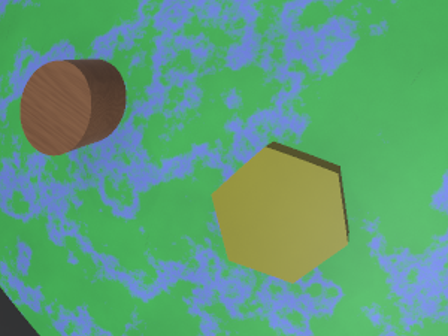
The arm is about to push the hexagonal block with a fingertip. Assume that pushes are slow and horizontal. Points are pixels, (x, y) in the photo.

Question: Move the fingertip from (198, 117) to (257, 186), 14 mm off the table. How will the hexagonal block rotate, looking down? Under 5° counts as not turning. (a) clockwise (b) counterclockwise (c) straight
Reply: c
